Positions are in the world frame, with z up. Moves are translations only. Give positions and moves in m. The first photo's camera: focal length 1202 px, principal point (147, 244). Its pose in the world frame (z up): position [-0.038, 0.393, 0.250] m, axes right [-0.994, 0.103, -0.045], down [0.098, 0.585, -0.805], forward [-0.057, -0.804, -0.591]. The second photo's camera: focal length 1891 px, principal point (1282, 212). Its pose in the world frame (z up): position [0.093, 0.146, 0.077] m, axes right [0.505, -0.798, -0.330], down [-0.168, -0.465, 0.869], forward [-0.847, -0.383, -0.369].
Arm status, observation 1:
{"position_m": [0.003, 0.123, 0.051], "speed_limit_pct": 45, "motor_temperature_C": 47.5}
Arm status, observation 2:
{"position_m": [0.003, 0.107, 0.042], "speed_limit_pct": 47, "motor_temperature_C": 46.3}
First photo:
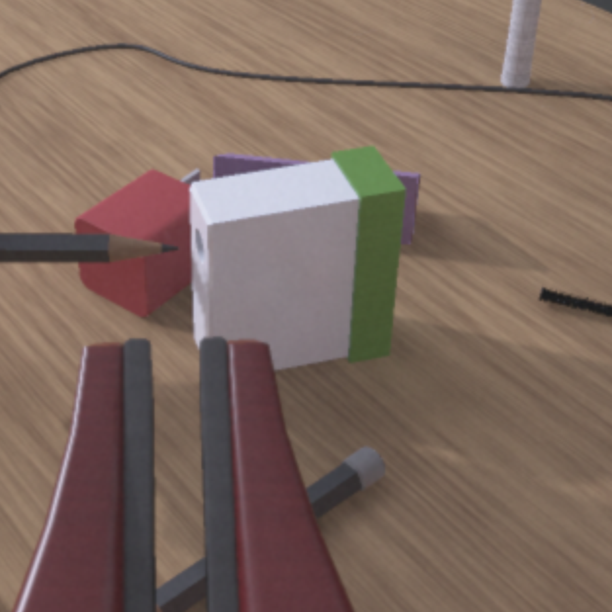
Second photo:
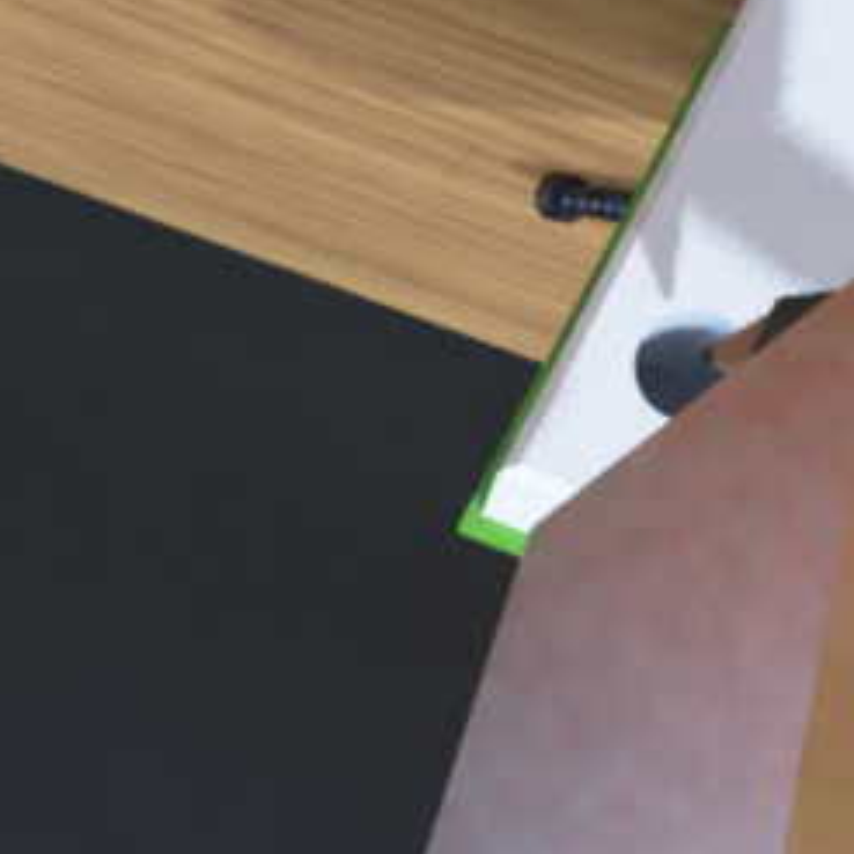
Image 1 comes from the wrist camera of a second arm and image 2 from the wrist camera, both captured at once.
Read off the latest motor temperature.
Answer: 46.3 C
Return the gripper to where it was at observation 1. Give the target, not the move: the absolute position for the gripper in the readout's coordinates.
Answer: [0.003, 0.123, 0.051]
